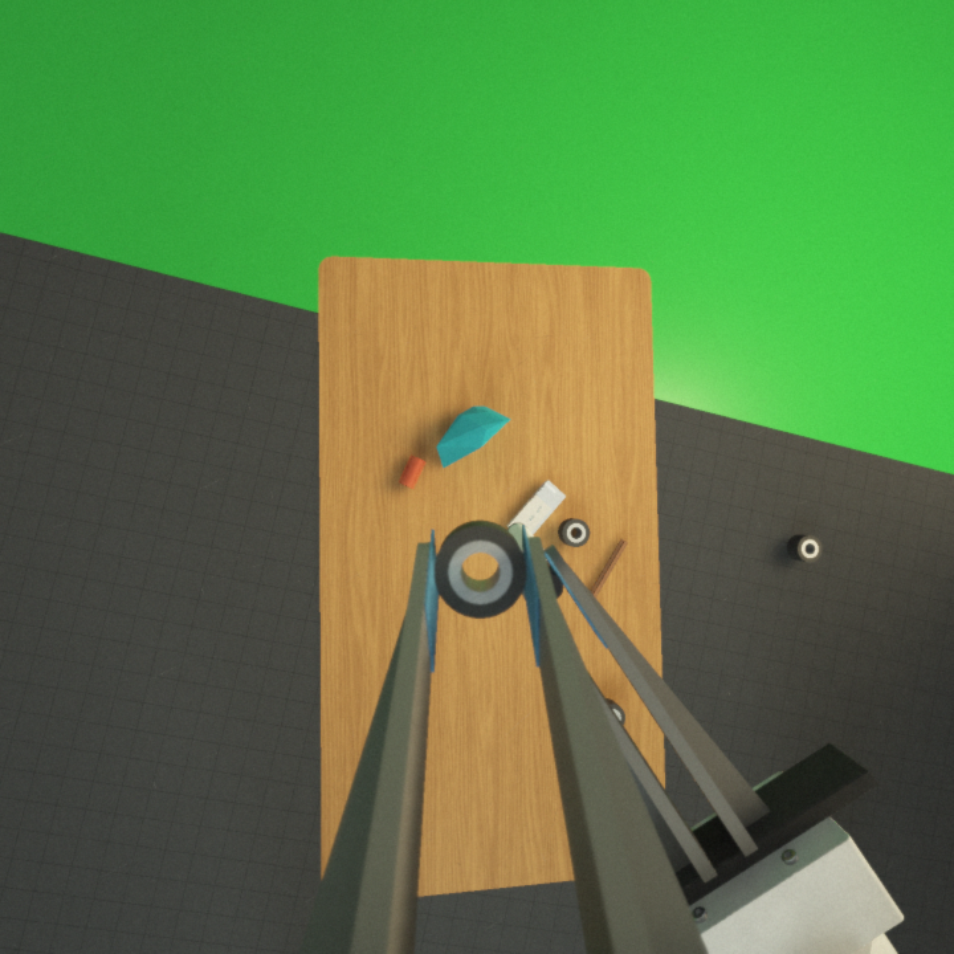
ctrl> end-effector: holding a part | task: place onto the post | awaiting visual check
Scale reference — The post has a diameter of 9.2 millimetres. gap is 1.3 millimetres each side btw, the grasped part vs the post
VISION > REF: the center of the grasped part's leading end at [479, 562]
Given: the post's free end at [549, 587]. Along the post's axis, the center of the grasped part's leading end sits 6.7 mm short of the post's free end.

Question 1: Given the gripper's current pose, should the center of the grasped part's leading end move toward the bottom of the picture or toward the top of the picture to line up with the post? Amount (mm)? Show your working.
Leading end at [479, 562], post at [549, 587]
Gap along the axis ≈ 6.7 mm
Pushed straight on, it lands at [479, 558]
Its miss has a component of 29.3 px toward the top of the picture
Scale that way ≈ 2.94 px/mm
Offset = 29.3 / 2.94 = 10.0 mm
Answer: 10.0 mm down
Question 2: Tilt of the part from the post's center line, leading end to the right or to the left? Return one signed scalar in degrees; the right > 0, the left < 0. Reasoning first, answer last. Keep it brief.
Leading end at [479, 562]
10 mm back along its center line: [480, 567]
If it were straight, that would be at [480, 567]
The difference has a component of 0.1 px to the left
At about 3.24 px/mm, that's 0.1 / 3.24 = 0.0 mm
Its back end leans asin(0.0 / 10) = 0° that way
Answer: 0
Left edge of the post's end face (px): [536, 587]
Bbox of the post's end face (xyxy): [536, 574, 563, 601]
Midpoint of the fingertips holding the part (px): [479, 557]
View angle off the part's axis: 10 degrees
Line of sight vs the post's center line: 15 degrees
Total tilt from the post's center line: 0 degrees
